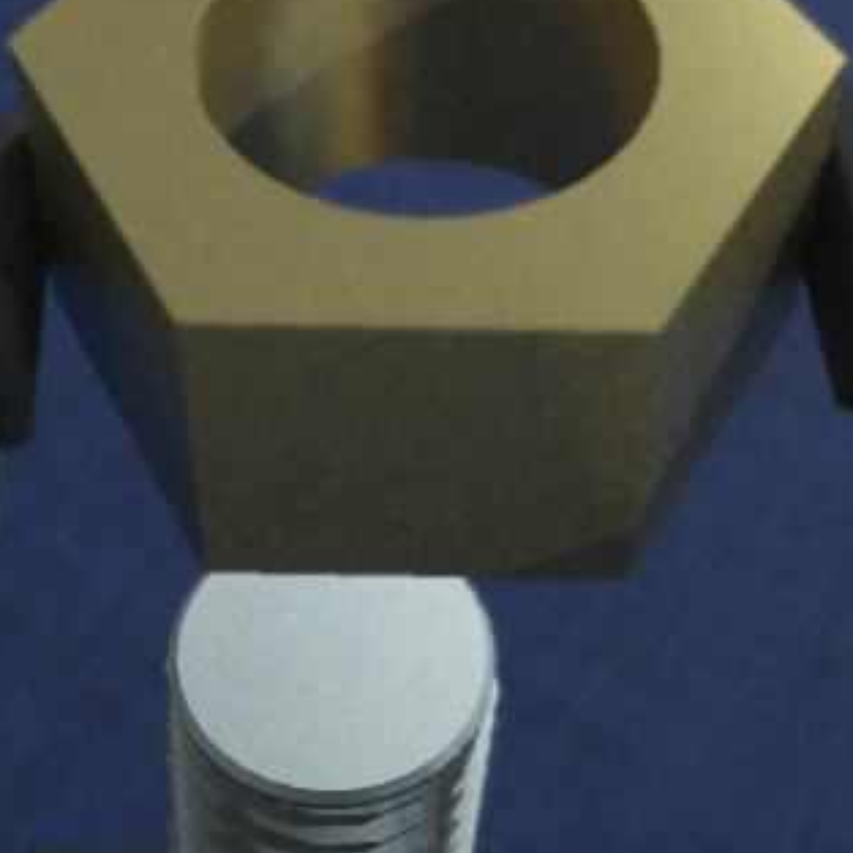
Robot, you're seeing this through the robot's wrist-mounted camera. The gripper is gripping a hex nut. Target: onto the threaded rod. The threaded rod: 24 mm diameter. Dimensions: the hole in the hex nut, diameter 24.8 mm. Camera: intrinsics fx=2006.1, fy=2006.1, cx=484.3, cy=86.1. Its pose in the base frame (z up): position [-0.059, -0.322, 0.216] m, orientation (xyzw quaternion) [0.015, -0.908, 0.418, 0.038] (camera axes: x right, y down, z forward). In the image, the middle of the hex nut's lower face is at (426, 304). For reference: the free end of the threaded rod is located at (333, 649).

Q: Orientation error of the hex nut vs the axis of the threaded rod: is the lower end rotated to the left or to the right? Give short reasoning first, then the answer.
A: Lower end at (426, 304)
20 mm back along its center line: (428, 55)
If it were straight, that would be at (449, 47)
The difference has a component of 21.3 px to the left
At about 18.79 px/mm, that's 21.3 / 18.79 = 1.1 mm
Its top leans asin(1.1 / 20) = 3° that way, so its lower end points to the right
So: right
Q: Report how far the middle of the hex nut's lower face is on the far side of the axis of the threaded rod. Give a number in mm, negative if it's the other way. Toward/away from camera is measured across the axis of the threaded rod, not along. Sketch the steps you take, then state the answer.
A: Lower end at (426, 304), threaded rod at (333, 649)
Gap along the axis ≈ 34.5 mm
Pushed straight on, it lands at (395, 638)
Its miss has a component of 14.4 px further from the camera
Scale that way ≈ 12.2 px/mm
Offset = 14.4 / 12.2 = 1.2 mm
So: 1.2
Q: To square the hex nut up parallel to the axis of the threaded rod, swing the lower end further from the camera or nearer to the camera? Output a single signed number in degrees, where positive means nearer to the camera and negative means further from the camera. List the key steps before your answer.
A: Lower end at (426, 304)
20 mm back along its center line: (428, 55)
If it were straight, that would be at (449, 47)
The difference has a component of 8.8 px nearer to the camera
At about 11.96 px/mm, that's 8.8 / 11.96 = 0.7 mm
Its top leans asin(0.7 / 20) = 2° that way, so its lower end points further from the camera
So: 2
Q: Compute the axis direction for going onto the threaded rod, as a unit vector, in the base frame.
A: [0.00, 0.00, -1.00]
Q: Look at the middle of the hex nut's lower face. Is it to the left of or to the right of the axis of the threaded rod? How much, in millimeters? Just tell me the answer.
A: right, 4.3 mm
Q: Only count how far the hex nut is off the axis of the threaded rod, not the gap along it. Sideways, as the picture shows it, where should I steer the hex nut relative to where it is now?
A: Further left
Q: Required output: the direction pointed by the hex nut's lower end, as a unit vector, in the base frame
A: [-0.06, -0.04, -1.00]
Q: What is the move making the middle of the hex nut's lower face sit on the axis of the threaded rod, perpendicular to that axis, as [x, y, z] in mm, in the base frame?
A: [4.3, 1.1, 0.0]
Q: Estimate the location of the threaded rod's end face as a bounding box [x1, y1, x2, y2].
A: [177, 523, 485, 789]
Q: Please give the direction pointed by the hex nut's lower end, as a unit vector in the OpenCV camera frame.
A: [-0.03, 0.74, 0.68]
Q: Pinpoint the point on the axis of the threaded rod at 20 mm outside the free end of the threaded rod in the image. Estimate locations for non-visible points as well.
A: (343, 469)
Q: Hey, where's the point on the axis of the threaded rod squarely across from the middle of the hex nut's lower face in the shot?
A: (352, 314)
